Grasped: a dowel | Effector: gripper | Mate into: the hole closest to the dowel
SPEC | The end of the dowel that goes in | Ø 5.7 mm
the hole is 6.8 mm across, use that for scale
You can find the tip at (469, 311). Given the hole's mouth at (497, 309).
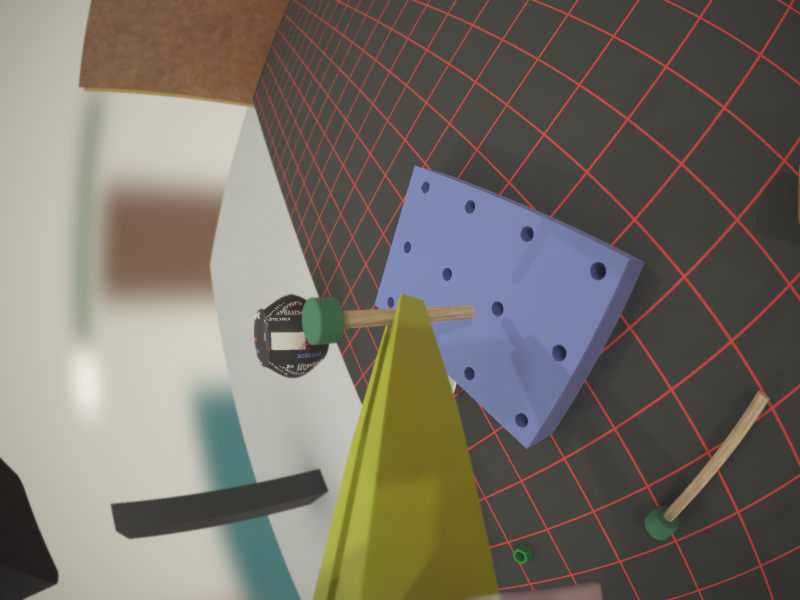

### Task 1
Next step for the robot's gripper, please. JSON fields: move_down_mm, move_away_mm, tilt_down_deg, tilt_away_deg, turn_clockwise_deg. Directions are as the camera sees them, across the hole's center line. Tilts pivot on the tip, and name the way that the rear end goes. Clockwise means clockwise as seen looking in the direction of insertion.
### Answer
{"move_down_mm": -0.3, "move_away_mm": -0.3, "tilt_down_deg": 0, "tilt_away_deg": 0, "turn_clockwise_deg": 0}

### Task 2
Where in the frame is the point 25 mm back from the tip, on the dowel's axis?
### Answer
(424, 314)

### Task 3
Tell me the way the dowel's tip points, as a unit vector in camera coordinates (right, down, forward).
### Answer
[0.80, -0.01, 0.60]

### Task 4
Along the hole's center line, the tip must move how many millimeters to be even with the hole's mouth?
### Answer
18.3 mm

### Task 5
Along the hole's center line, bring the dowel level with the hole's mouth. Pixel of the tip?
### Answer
(496, 309)

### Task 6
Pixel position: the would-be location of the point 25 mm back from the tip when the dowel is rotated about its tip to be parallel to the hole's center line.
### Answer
(425, 314)
